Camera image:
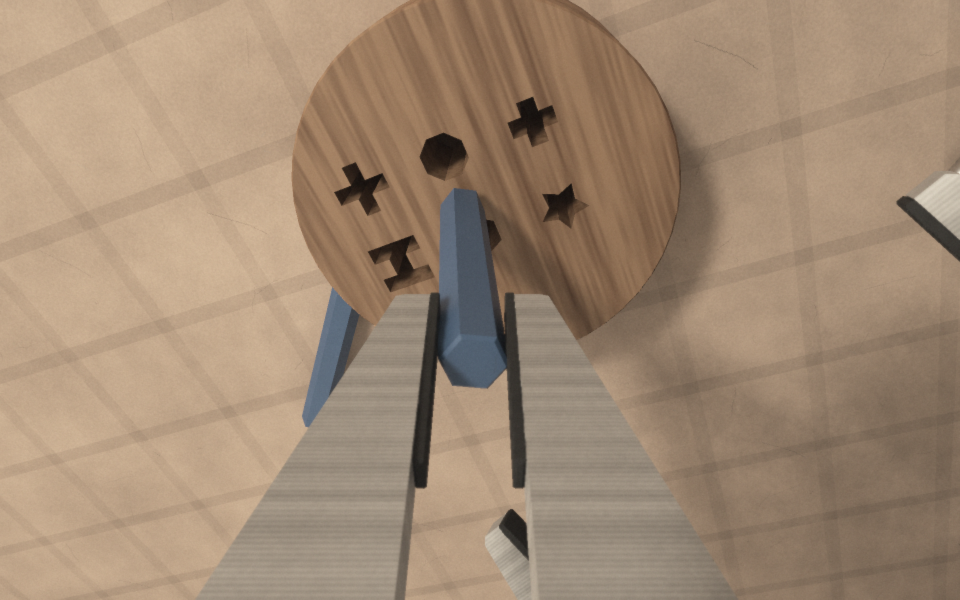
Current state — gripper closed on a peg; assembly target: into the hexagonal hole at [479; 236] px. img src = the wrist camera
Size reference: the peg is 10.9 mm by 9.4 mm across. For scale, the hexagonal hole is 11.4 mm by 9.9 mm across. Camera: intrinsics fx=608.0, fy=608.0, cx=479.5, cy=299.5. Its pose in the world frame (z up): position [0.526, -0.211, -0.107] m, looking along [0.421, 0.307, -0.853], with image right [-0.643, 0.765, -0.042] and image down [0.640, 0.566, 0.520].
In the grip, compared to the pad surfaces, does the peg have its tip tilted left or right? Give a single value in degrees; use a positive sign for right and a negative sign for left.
-3
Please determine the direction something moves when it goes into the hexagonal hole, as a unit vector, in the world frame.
[0.00, 0.00, -1.00]
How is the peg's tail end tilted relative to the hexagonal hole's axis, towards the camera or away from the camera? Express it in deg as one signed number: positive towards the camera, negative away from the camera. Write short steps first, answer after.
If it were straight, the peg would be seen about 23° from end-on
It's seen about 20° from end-on
Its tail end leans 23 - 20 = 3° towards the camera, so its tip points away from the camera
Answer: 3
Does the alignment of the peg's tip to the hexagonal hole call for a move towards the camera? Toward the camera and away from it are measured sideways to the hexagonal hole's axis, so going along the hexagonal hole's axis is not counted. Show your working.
Tip at (462, 206), hexagonal hole at (479, 236)
Gap along the axis ≈ 2.8 mm
Pushed straight in, it lands at (463, 202)
Its miss has a component of 31.6 px towards the camera
Scale that way ≈ 3.64 px/mm
Offset = 31.6 / 3.64 = 8.7 mm
Answer: No
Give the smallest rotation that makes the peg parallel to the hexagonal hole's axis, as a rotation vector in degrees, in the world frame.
[3, 5, 0]
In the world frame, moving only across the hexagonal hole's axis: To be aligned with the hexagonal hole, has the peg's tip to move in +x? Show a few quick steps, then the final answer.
Move right ≈ 5.3 mm, along [-0.54, 0.84, 0.00]
Move away from the camera ≈ 8.7 mm, along [0.84, 0.54, 0.00]
x: 5.3 × -0.54 + 8.7 × 0.84 = 4.4 mm
Answer: Yes
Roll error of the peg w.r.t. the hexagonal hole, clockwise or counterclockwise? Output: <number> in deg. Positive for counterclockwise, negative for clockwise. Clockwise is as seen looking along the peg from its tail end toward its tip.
0
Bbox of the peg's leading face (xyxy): [443, 189, 480, 223]
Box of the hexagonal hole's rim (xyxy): [458, 217, 500, 254]
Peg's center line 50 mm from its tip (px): (470, 307)
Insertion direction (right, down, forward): [0.04, -0.52, 0.85]
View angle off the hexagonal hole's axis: 26 degrees
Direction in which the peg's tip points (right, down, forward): [-0.05, -0.48, 0.87]
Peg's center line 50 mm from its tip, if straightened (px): (443, 318)
